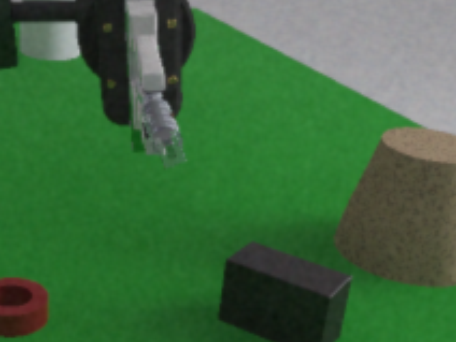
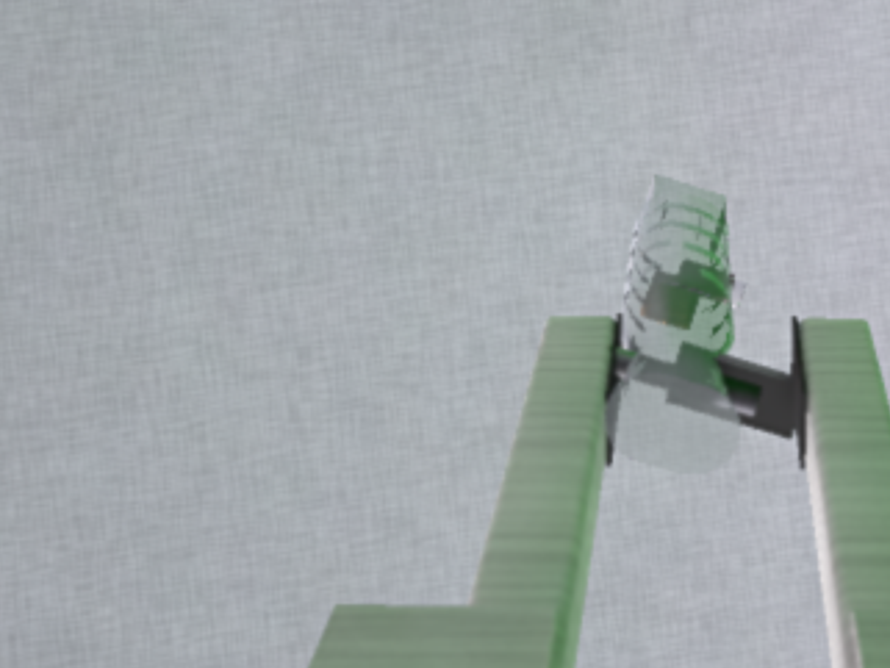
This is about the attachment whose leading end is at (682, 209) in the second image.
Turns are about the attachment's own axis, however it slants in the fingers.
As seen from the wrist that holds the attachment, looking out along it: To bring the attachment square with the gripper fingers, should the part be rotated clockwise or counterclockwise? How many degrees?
counterclockwise, 17.9 deg

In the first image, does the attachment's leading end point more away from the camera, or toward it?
toward

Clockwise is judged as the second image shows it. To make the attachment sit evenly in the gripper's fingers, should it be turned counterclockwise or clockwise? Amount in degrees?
counterclockwise, 17.9 deg

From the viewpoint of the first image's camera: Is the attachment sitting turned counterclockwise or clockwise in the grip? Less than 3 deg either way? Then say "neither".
counterclockwise
